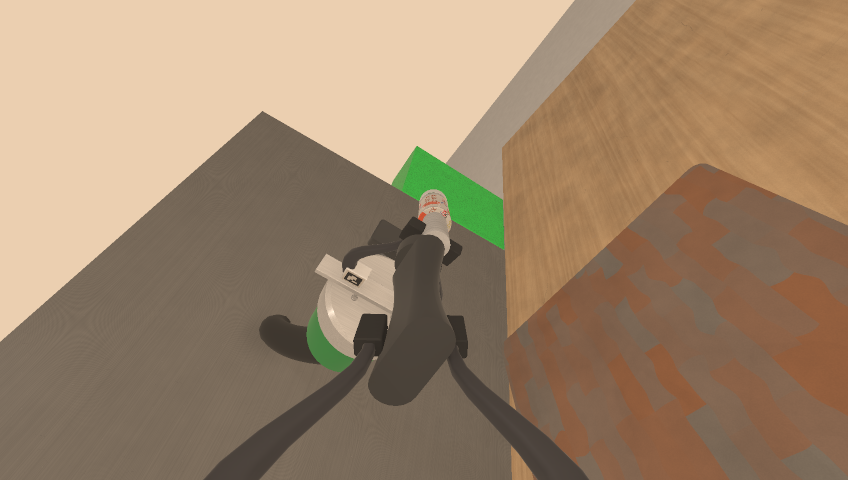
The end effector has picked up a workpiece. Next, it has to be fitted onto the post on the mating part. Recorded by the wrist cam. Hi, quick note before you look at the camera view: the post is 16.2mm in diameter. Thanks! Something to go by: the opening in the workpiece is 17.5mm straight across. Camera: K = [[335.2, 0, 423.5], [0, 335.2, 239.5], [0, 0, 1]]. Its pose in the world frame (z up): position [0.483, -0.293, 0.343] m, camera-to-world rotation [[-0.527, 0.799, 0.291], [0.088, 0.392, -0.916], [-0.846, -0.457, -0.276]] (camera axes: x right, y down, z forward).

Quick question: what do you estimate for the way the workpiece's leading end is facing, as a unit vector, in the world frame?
[0.00, -0.99, -0.12]

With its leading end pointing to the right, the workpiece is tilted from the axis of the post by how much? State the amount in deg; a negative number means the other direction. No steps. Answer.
0

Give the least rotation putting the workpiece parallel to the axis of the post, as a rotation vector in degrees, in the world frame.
[0, 0, 0]

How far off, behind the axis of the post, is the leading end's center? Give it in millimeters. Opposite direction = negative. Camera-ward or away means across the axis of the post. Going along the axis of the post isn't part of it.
6.0

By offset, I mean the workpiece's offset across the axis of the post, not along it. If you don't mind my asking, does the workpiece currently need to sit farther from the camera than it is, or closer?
closer

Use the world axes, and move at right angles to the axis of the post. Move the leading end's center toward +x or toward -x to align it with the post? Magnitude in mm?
-x, 9.8 mm

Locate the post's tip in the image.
[435, 244]

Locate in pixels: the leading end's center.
[418, 255]

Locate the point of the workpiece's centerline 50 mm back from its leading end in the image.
[415, 300]

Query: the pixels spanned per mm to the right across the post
1.8

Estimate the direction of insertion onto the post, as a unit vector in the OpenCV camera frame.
[0.01, -0.33, 0.94]

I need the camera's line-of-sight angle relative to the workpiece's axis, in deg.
22°

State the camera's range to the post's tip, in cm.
18.4 cm

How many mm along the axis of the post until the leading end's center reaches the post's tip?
0.1 mm

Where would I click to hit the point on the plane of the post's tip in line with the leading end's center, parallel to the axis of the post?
[418, 254]

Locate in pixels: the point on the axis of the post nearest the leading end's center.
[435, 245]
